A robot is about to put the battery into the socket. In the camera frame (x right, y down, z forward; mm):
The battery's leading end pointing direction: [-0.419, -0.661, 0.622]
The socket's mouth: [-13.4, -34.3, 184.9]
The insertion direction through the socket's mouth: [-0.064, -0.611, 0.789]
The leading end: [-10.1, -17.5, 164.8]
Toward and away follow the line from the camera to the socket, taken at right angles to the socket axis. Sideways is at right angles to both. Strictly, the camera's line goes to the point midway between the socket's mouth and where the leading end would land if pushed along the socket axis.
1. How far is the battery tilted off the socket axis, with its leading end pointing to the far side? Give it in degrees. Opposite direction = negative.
-8.3
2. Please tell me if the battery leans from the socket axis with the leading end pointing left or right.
Left
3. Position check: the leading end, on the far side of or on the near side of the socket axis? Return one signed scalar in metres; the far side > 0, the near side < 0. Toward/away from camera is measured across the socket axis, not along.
0.0010
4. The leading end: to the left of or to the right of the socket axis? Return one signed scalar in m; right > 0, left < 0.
0.0017
